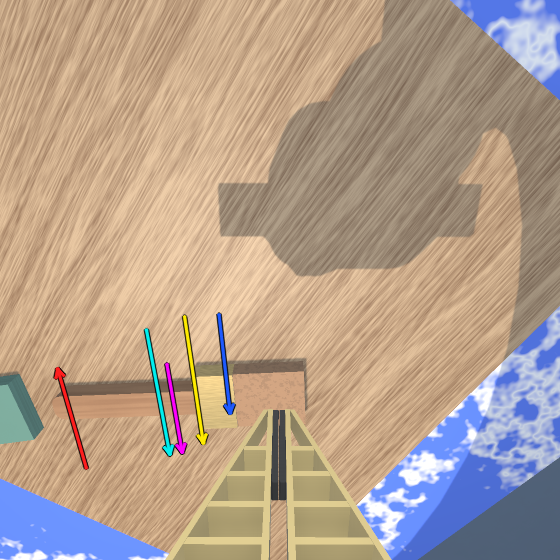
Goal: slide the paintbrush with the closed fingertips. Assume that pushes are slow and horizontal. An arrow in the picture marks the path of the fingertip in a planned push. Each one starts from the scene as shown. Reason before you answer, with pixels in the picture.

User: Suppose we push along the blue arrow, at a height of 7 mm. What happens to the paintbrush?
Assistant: Center of mass: (200, 397)
Path: (219, 314) to (230, 412)
Looking along the push, its line passes 18 mm left of the center of mass.
Pushing on the left turns it clockwise.
Answer: It slides, and turns clockwise by about 20° (seen from above).

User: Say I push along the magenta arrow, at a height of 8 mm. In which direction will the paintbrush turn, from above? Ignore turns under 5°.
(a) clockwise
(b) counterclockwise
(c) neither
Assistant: Center of mass: (200, 397)
Path: (166, 364) to (182, 452)
Looking along the push, its line passes 18 mm right of the center of mass.
Pushing on the right turns it counterclockwise.
Answer: b
